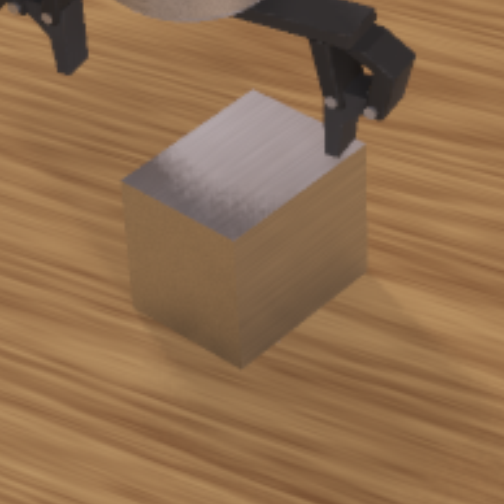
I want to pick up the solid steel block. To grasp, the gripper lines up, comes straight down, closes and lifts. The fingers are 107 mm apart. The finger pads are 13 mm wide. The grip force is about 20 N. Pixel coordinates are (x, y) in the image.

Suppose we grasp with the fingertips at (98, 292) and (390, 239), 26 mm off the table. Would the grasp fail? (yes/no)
yes
